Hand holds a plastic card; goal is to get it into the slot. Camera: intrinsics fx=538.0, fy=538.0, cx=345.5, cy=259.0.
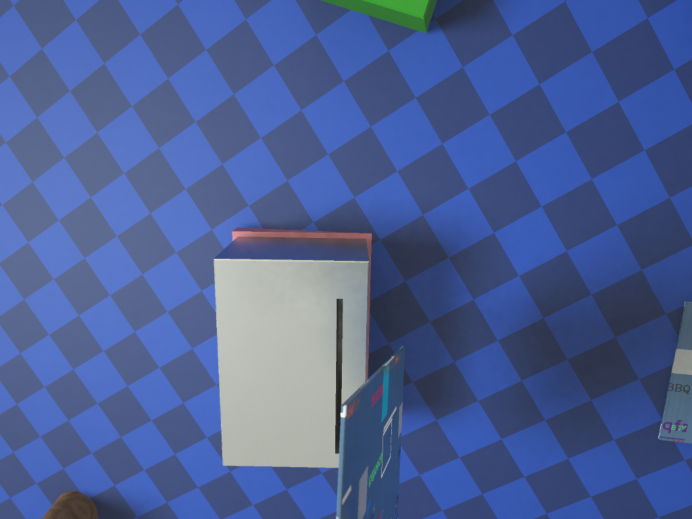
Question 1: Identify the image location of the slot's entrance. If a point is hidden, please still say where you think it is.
(338, 379)
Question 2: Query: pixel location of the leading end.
(400, 430)
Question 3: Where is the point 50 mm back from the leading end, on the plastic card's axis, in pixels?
(373, 489)
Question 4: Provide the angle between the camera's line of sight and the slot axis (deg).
26°
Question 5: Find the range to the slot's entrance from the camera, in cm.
18.0 cm
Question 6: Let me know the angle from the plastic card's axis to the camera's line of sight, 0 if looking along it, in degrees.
17°
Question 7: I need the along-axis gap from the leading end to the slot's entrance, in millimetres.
7.3 mm
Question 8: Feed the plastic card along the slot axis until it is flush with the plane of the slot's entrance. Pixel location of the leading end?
(398, 418)
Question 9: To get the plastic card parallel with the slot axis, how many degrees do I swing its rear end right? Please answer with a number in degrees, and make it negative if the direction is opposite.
11
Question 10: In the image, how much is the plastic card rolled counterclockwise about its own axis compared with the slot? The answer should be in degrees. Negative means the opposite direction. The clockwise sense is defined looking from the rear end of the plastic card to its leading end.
0
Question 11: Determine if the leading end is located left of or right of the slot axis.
right
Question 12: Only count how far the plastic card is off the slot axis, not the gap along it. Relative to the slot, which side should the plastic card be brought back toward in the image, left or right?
Left
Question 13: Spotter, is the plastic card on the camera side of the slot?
No
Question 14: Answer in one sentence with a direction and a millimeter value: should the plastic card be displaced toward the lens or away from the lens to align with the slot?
It should be displaced 15.6 mm toward the lens.
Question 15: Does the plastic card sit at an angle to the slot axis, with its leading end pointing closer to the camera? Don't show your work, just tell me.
no
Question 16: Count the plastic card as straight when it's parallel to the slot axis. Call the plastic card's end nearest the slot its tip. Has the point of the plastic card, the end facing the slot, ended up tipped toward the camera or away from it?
Away from it
